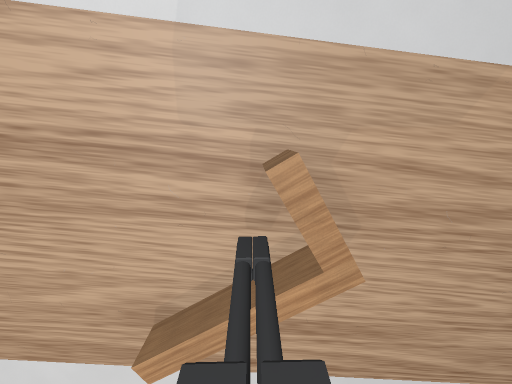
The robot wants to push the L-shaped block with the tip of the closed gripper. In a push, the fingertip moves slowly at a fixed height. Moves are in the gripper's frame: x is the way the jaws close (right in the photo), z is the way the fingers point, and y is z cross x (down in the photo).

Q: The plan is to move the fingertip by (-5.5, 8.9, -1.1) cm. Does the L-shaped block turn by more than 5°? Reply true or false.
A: true
